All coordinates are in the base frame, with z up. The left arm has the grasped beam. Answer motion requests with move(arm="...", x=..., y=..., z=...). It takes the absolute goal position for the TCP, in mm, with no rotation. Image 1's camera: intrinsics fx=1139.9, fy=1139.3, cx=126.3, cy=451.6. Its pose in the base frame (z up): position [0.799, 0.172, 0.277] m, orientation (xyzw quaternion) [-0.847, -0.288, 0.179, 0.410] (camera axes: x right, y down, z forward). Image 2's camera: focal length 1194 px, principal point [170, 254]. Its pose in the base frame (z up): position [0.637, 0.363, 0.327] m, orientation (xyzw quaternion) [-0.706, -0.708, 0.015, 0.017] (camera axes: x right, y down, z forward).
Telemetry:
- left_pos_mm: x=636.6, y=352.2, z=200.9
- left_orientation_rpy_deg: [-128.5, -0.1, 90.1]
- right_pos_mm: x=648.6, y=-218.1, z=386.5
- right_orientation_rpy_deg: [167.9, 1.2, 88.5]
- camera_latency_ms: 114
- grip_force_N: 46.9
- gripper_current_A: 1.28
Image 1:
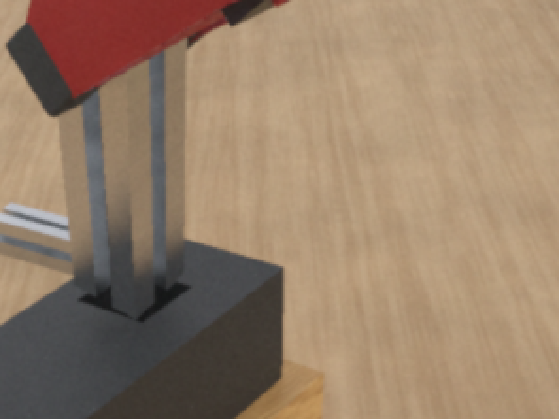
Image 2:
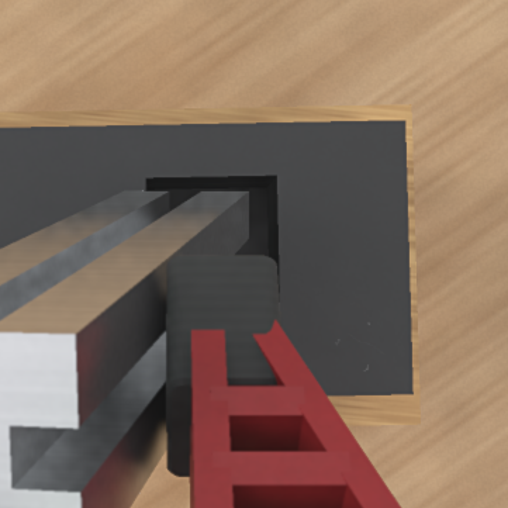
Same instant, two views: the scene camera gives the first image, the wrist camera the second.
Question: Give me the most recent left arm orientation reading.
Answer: [-128.5, -0.1, 90.1]
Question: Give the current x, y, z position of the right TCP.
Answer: x=648.6, y=-218.1, z=386.5
